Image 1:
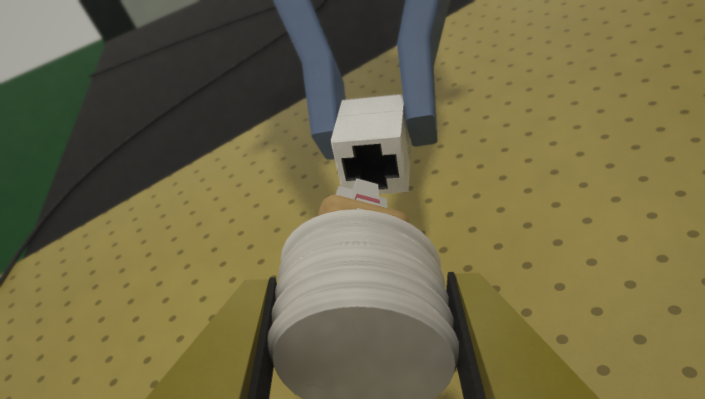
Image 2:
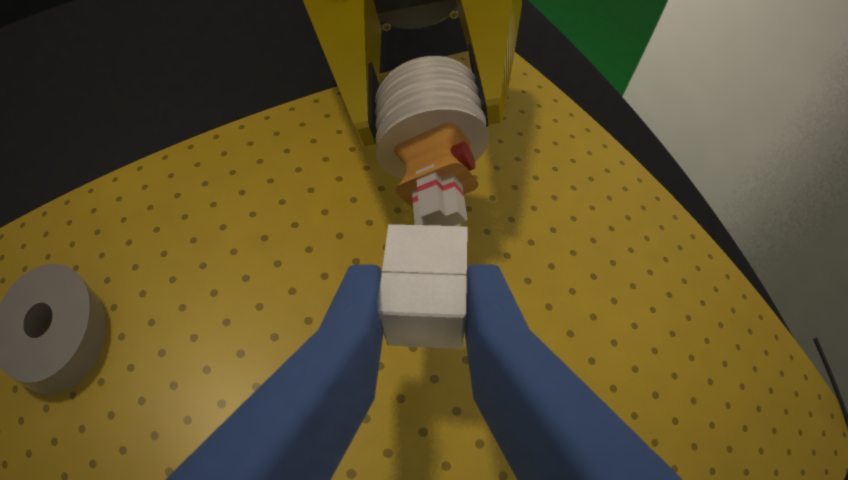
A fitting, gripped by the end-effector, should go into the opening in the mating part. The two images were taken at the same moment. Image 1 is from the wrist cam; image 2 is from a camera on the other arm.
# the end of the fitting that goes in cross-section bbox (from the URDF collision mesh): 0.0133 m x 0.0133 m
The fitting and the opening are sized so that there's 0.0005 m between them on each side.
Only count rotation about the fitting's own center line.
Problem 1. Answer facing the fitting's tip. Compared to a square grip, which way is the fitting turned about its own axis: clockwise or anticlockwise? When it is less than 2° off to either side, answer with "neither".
anticlockwise
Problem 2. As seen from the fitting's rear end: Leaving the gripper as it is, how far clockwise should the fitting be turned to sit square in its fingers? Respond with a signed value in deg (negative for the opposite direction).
-20
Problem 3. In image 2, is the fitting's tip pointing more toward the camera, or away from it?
toward
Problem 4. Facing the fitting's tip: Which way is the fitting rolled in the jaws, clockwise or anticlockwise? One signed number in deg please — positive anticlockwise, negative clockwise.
+20
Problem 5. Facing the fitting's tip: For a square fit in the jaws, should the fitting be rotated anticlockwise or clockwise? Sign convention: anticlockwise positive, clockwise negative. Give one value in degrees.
-20
